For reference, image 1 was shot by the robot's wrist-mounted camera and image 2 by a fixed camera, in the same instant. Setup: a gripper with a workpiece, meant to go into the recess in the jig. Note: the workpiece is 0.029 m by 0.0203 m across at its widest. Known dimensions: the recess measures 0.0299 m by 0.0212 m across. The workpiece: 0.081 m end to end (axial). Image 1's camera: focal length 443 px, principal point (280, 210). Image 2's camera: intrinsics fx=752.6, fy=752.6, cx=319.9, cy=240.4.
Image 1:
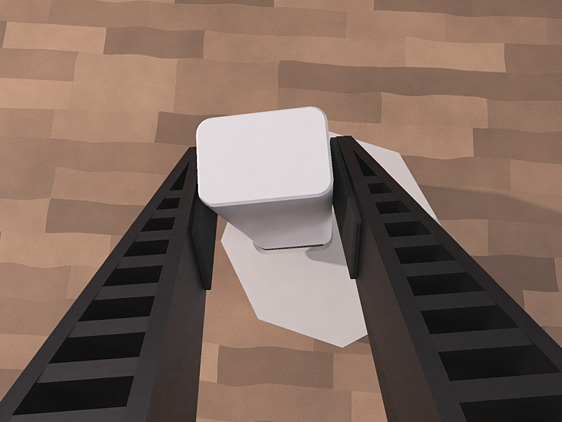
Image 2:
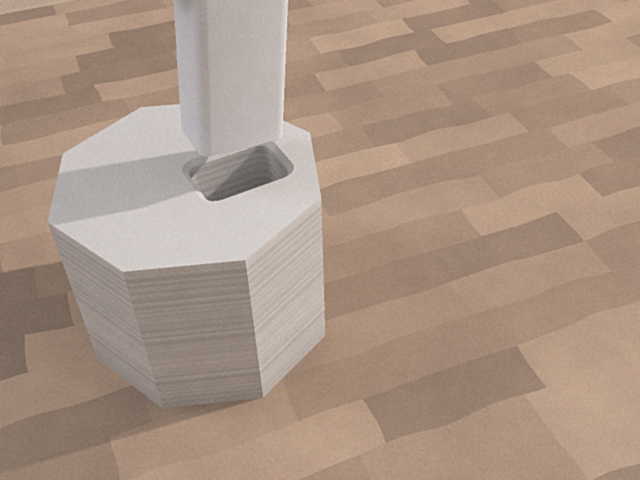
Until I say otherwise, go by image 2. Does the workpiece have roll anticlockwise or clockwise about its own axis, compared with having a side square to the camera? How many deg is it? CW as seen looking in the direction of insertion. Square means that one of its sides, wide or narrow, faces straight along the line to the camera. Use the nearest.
anticlockwise, 24 deg

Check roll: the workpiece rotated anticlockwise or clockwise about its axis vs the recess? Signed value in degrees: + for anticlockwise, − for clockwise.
0

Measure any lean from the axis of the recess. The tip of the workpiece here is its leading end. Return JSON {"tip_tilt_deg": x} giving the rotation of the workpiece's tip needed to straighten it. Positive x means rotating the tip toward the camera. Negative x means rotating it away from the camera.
{"tip_tilt_deg": -2}

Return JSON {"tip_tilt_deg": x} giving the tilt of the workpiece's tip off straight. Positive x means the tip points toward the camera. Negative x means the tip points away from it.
{"tip_tilt_deg": 2}

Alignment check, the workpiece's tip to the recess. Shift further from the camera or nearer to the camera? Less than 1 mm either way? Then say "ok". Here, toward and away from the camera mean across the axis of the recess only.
nearer

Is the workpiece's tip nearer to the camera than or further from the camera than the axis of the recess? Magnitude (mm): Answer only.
further, 1.5 mm

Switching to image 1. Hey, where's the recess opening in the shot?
(291, 222)

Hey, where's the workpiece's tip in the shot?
(292, 221)

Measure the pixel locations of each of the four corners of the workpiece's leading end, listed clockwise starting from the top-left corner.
(256, 200), (325, 194), (330, 242), (259, 248)

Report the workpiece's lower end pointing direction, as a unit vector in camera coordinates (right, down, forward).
[0.11, 0.20, 0.98]

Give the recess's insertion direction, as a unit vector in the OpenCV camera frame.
[0.00, 0.20, 0.98]

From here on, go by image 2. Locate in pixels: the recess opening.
(237, 167)

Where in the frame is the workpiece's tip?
(232, 133)

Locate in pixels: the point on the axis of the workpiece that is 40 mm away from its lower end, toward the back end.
(230, 16)

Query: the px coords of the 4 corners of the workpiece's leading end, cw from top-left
(180, 127), (258, 110), (283, 138), (203, 158)

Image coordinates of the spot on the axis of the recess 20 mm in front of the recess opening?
(231, 117)

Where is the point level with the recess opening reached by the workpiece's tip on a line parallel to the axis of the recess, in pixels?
(236, 165)

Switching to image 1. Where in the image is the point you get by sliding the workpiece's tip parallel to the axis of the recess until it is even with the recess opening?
(292, 226)

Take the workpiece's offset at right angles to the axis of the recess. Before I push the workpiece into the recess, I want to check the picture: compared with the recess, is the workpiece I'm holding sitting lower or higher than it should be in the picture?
lower

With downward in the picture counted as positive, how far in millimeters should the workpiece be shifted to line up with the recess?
-1.6 mm
